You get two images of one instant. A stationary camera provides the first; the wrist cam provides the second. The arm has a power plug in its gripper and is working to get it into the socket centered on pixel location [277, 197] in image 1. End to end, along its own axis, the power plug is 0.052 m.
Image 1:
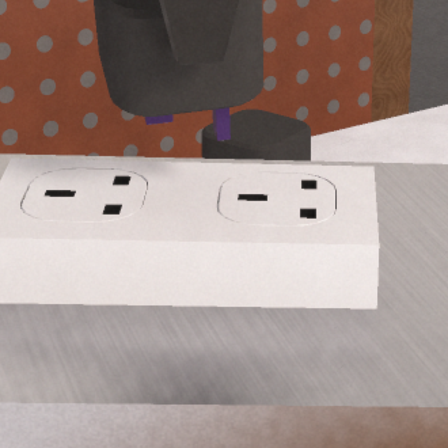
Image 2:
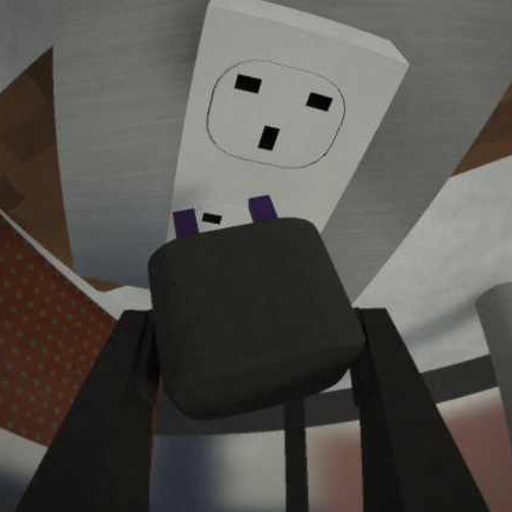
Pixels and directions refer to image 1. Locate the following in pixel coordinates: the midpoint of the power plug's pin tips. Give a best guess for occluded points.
[183, 117]

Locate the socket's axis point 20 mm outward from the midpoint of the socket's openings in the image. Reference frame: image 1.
[277, 136]

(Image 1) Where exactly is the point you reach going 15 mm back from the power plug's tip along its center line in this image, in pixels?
[181, 76]

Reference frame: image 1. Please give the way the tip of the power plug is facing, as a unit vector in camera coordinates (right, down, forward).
[-0.07, 0.73, 0.68]

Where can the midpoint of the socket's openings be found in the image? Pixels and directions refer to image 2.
[275, 119]

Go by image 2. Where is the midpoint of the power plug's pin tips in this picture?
[223, 227]

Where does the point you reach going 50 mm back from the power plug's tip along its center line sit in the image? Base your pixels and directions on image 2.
[266, 383]

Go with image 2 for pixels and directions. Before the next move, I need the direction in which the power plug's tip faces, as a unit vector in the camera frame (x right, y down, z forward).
[-0.26, -0.73, 0.63]

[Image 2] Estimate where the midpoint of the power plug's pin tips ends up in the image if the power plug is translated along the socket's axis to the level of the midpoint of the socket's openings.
[227, 181]

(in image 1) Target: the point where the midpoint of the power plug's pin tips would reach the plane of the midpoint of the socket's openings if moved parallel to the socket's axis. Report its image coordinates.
[185, 184]

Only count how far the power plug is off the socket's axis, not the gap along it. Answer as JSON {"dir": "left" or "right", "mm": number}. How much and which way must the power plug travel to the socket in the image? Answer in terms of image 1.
{"dir": "right", "mm": 28}

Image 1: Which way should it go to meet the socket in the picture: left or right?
Right

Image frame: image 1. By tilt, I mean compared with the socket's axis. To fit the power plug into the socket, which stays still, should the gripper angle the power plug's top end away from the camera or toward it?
Angle the top end 16 degrees away from the camera.

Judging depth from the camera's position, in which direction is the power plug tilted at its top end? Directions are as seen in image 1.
Toward the camera's position

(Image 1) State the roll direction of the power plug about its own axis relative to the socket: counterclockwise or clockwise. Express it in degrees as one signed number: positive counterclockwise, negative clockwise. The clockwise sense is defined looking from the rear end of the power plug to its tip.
15

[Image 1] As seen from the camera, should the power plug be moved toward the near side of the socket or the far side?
near

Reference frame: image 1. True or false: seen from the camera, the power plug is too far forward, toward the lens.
False

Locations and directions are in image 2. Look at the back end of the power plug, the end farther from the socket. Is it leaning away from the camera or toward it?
Away

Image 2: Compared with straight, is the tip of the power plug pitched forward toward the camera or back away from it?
The tip is pitched forward toward the camera.
